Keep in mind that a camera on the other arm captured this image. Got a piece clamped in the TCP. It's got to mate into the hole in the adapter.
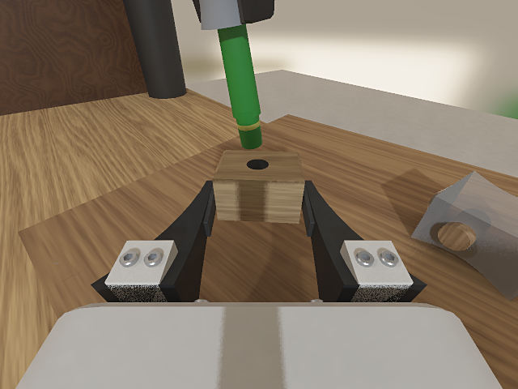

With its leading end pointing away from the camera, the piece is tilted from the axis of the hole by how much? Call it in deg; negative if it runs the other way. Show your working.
If it were straight, the piece would be seen about 67° from end-on
It's seen about 61° from end-on
Its tail end leans 67 - 61 = 6° towards the camera, so its leading end points away from the camera
Answer: 6

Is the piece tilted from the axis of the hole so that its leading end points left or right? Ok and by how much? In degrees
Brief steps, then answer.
Leading end at (252, 143)
50 mm back along its center line: (232, 32)
If it were straight, that would be at (250, 30)
The difference has a component of 17.7 px left
At about 2.48 px/mm, that's 17.7 / 2.48 = 7.1 mm
Its tail end leans asin(7.1 / 50) = 8° that way, so its leading end points right
Answer: 8° right

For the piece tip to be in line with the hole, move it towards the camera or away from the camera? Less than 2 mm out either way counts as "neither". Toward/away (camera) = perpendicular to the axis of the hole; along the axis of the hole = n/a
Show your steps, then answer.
Leading end at (252, 143), hole at (257, 164)
Gap along the axis ≈ 10.2 mm
Pushed straight in, it lands at (252, 160)
Its miss has a component of 3.3 px away from the camera
Scale that way ≈ 0.85 px/mm
Offset = 3.3 / 0.85 = 3.9 mm
Answer: towards
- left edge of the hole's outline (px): (246, 164)
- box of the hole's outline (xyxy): [246, 159, 268, 169]
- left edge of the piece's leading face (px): (242, 145)
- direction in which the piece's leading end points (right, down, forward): [0.14, 0.74, 0.66]
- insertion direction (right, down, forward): [-0.01, 0.81, 0.59]
